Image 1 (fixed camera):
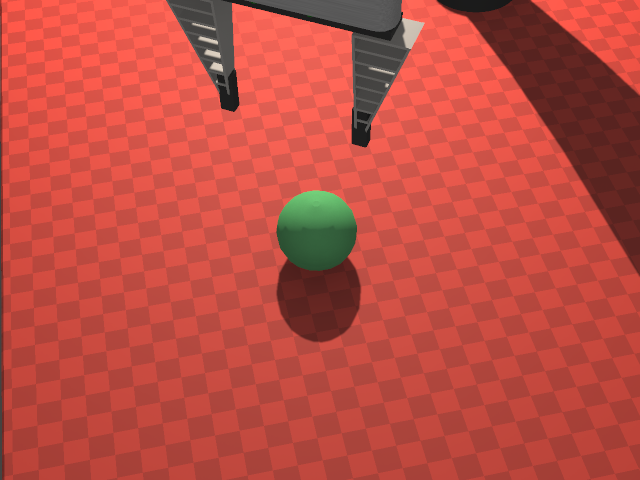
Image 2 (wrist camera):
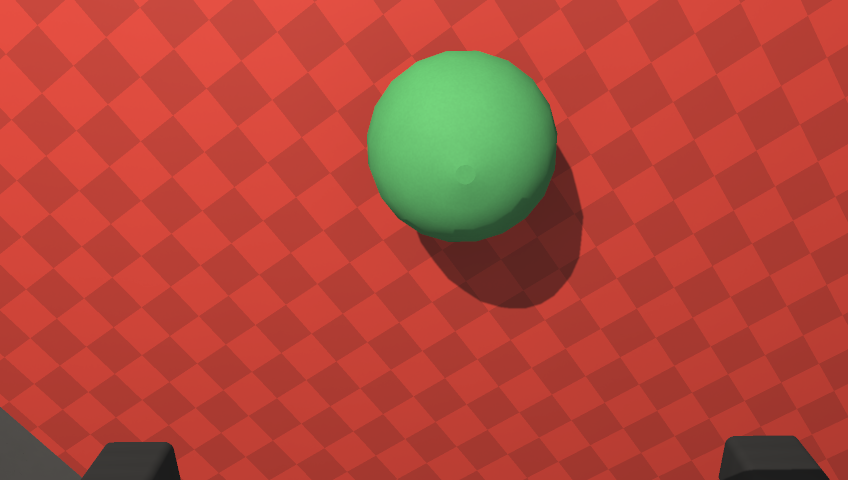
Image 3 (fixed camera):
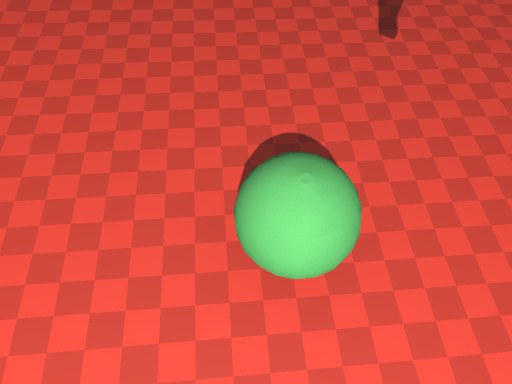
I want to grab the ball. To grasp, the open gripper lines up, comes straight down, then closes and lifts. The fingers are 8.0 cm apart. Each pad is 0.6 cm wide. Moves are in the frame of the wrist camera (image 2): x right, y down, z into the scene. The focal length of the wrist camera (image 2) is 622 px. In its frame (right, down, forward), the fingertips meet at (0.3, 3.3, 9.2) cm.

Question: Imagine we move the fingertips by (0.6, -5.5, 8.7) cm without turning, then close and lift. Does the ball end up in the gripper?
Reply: No

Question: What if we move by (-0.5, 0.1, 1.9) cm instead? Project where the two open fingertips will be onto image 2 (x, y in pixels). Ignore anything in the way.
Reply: (189, 431) and (639, 426)

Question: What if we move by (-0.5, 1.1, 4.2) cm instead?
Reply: (232, 442) and (602, 439)

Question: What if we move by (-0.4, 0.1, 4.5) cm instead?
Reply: (242, 395) and (604, 391)

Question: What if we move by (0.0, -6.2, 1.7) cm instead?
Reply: (217, 75) and (675, 62)

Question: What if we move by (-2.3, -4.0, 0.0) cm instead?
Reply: (25, 198) and (563, 186)

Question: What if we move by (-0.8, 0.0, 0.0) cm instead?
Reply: (125, 461) and (666, 456)

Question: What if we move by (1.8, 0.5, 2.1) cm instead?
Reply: (322, 447) and (767, 443)
